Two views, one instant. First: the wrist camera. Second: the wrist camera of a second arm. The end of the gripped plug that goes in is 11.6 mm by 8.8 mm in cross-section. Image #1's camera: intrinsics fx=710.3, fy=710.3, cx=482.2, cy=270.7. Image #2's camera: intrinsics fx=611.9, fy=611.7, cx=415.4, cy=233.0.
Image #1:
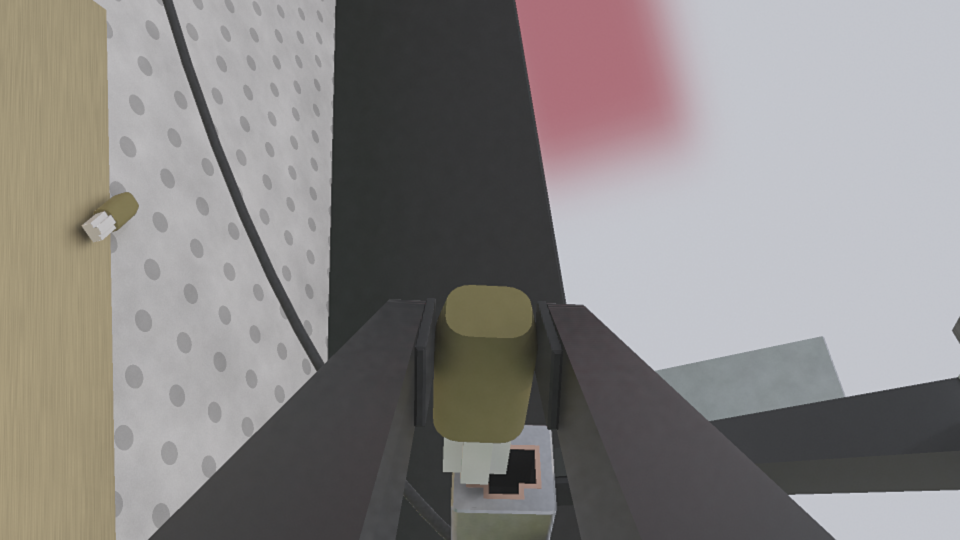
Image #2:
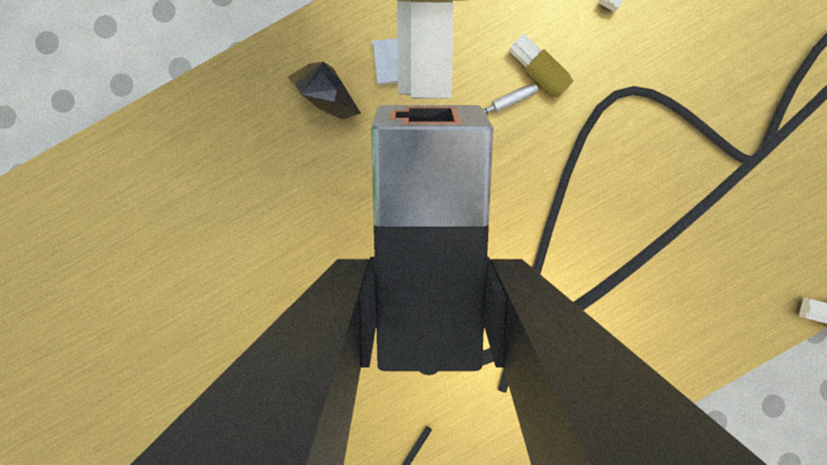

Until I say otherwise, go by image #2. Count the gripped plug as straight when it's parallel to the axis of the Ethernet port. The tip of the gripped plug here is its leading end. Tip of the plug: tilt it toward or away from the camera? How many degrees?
Toward, 1.7°

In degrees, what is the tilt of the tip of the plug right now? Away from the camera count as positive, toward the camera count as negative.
+1.7°

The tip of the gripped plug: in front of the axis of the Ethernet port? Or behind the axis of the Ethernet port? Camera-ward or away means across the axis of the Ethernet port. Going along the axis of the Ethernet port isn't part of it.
behind

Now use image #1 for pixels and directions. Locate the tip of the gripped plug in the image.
(474,457)

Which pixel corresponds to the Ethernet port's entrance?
(503,465)

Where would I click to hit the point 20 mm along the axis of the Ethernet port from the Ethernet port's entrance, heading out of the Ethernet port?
(509,406)

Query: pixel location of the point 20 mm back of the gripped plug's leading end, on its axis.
(480,395)

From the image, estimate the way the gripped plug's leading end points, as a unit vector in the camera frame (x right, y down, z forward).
[-0.06, 0.70, 0.71]

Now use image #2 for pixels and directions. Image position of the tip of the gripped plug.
(430,92)

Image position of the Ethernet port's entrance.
(430,114)

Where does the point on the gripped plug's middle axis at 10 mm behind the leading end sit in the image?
(431,31)

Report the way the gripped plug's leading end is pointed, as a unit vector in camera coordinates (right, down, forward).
[0.00, 0.92, 0.40]

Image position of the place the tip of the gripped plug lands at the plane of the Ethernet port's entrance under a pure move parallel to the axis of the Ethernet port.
(430,108)

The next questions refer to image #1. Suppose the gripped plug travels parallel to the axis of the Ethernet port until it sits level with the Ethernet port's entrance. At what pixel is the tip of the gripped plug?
(474,465)
